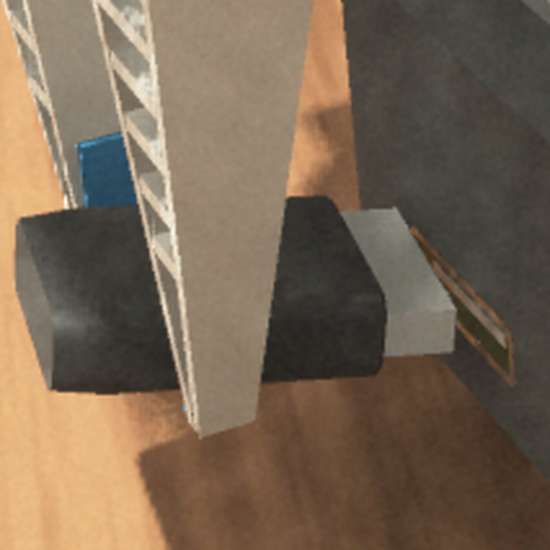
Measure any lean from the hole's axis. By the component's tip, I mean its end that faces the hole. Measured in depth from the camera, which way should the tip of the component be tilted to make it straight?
Away from the camera
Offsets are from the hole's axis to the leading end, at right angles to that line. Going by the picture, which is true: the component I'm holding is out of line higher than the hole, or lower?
higher
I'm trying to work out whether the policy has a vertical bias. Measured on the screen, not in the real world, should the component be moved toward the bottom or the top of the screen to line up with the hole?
Bottom
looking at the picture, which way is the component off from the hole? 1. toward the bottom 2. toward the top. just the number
2
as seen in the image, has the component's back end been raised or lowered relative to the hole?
it's been raised.
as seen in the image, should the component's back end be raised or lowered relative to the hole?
it should be lowered.
